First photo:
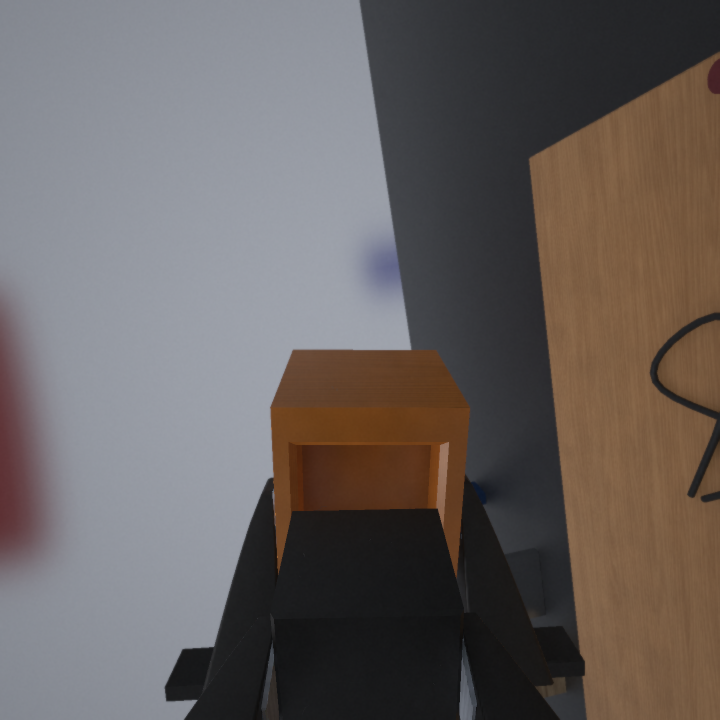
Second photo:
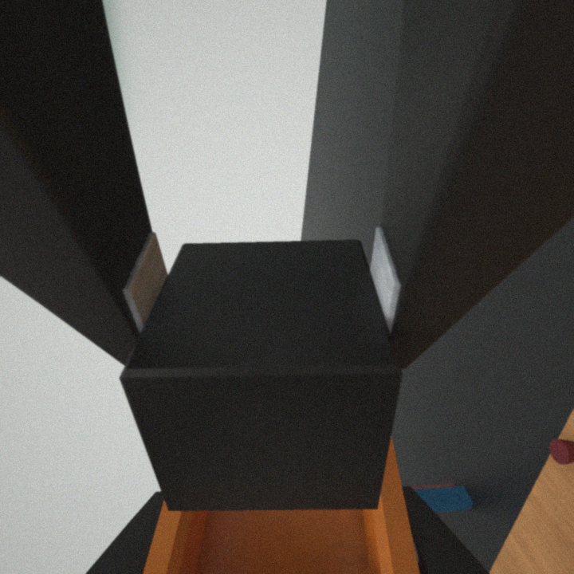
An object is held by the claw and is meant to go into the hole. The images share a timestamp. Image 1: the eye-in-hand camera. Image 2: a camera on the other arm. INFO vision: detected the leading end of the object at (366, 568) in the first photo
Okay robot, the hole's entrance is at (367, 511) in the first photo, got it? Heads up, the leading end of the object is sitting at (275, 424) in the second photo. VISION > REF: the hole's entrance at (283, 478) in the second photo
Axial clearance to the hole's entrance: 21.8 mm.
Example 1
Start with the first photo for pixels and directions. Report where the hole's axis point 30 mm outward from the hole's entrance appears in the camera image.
(372, 587)
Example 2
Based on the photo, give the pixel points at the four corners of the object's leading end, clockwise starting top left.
(295, 512), (434, 509), (431, 620), (303, 623)
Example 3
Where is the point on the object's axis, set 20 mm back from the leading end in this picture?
(367, 634)
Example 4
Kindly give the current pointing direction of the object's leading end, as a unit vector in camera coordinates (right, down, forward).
[0.00, -0.29, 0.96]
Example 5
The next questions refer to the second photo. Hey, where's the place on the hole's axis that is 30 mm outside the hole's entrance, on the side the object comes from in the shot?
(281, 391)
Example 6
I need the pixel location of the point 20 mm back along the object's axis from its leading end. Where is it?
(270, 350)
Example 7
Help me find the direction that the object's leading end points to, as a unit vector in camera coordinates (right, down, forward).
[0.03, 0.83, 0.56]
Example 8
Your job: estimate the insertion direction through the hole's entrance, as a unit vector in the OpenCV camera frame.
[0.01, 0.83, 0.56]
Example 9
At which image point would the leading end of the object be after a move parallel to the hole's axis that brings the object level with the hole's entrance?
(278, 484)
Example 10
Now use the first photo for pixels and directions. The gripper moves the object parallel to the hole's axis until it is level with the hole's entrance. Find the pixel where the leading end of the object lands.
(363, 516)
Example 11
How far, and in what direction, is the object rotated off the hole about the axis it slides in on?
2 degrees counterclockwise
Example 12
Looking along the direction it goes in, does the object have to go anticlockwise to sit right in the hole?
No
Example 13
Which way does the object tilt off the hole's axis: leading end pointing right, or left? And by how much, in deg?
1 degree right
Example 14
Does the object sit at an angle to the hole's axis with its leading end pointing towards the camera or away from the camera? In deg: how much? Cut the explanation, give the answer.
0 degrees
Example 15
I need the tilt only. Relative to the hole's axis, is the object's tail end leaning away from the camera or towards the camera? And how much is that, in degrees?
0 degrees
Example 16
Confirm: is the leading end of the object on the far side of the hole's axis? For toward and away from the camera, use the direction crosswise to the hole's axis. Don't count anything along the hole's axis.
yes
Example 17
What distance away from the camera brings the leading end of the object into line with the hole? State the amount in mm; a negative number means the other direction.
-1.5
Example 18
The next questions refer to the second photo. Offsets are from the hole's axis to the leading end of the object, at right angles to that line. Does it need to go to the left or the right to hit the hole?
right
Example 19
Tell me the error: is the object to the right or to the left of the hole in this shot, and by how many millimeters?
To the left, 1.3 millimeters
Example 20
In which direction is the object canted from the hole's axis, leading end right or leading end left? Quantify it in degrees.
1 degree right
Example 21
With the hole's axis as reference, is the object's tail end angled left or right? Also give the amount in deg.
1 degree left
